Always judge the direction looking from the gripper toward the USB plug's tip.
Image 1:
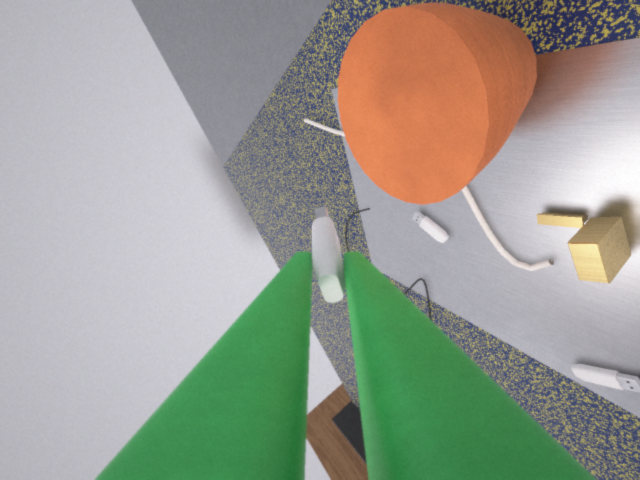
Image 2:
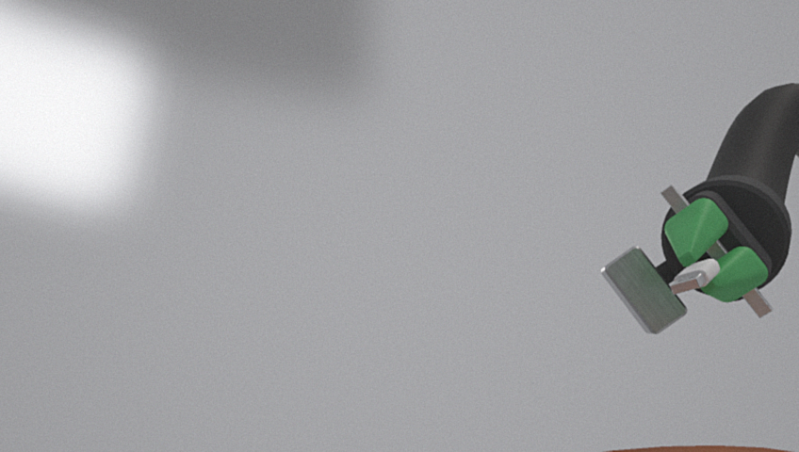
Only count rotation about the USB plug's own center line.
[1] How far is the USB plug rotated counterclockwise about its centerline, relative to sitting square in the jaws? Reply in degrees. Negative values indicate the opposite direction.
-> 17

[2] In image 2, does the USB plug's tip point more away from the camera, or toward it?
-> Toward

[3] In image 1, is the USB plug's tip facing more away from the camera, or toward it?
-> Away

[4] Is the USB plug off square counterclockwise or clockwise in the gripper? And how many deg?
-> Counterclockwise, 17°
